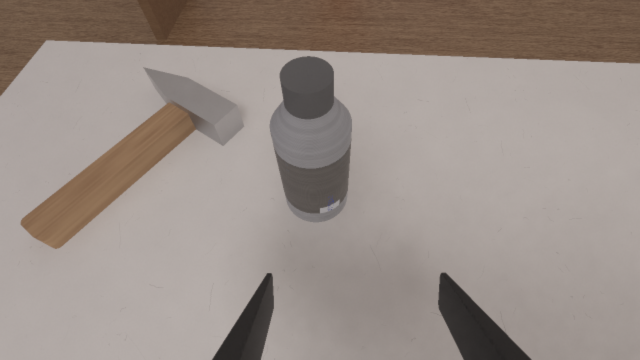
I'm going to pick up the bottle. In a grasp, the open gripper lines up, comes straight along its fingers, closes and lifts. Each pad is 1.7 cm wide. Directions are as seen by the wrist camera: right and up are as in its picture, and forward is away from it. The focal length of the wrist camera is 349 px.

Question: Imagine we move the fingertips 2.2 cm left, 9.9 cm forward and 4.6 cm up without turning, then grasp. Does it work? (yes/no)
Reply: yes
